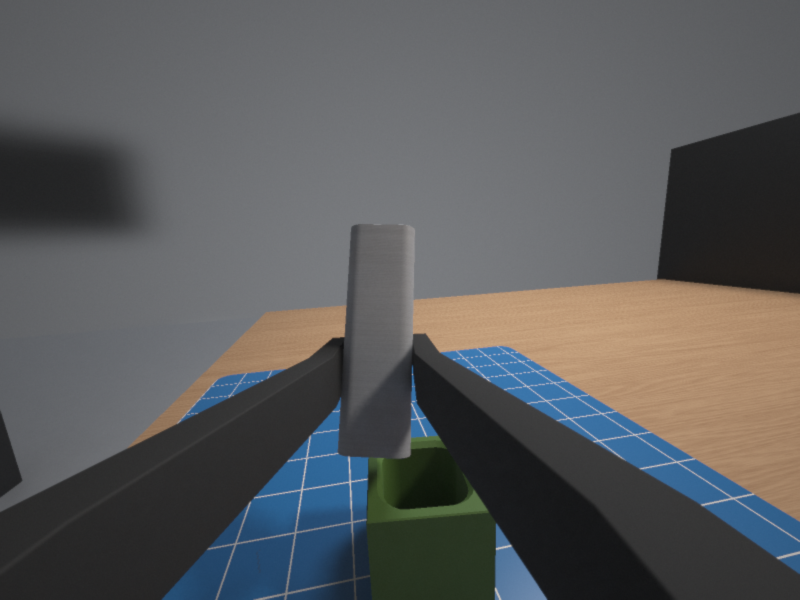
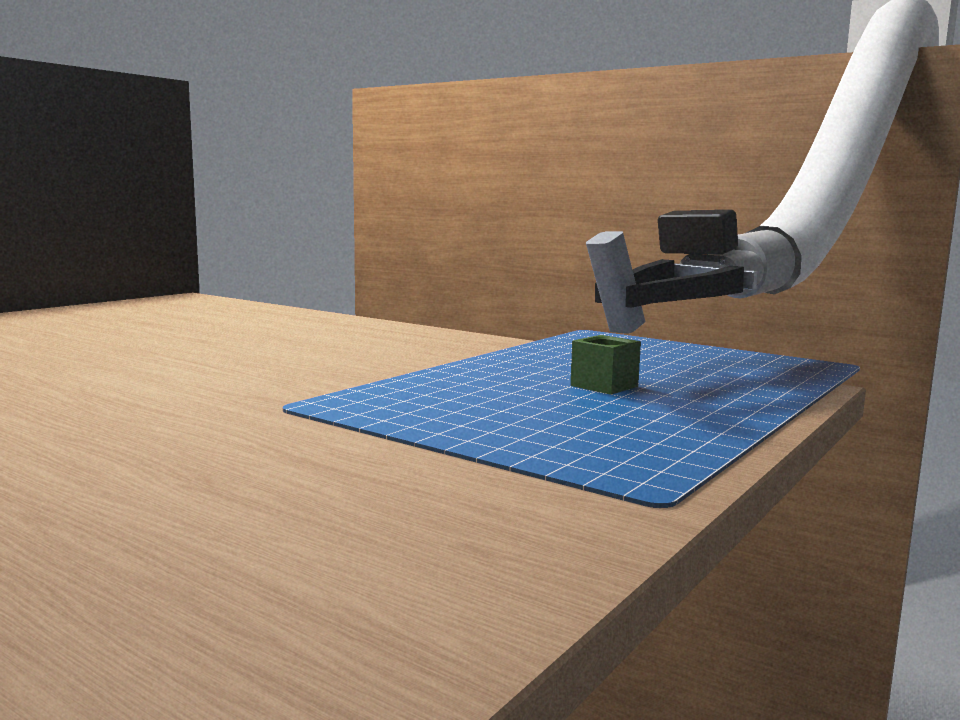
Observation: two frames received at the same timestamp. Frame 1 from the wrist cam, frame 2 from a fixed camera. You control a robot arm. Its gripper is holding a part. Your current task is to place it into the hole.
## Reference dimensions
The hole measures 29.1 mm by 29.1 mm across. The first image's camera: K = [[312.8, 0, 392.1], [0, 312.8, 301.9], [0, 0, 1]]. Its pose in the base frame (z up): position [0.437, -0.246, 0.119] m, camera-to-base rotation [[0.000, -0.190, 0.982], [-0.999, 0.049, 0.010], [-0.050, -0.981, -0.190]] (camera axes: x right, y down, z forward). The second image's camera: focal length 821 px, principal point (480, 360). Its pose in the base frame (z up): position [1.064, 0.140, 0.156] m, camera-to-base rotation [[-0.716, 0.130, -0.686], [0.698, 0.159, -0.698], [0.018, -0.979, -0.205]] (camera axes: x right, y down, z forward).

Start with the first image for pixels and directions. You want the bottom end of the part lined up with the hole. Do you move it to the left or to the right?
right
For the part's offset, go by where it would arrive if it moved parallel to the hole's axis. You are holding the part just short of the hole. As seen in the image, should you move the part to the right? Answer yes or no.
Yes
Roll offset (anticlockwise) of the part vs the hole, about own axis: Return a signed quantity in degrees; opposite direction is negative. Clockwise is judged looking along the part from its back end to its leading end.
-4.2
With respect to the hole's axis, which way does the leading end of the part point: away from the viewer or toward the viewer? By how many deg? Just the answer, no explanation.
toward, 21.7°
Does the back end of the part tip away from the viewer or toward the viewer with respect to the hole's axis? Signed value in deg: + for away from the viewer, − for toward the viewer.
21.7
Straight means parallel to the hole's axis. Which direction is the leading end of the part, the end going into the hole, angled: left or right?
left
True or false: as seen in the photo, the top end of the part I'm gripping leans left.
False
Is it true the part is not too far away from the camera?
Yes
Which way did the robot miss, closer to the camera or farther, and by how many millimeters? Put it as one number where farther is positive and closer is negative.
-4.7 mm
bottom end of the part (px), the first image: (375, 447)
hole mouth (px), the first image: (422, 469)
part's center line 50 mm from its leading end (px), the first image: (381, 302)
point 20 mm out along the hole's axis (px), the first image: (420, 419)
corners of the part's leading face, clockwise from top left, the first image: (347, 438), (408, 440), (411, 459), (334, 456)
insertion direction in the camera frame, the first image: [0.05, 0.98, 0.19]
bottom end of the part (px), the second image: (627, 326)
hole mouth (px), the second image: (606, 340)
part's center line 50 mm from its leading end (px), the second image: (612, 268)
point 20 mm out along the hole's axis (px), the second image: (607, 316)
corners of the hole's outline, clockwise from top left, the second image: (581, 340), (601, 336), (632, 340), (611, 345)
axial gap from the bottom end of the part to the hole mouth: 13.4 mm
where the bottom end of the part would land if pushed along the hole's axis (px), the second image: (626, 342)
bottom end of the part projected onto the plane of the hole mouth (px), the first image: (377, 482)
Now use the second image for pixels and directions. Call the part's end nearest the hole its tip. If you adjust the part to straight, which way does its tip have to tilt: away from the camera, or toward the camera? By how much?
Toward the camera, 15.3 degrees
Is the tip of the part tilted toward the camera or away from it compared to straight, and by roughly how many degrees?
Away from the camera, 15.3°
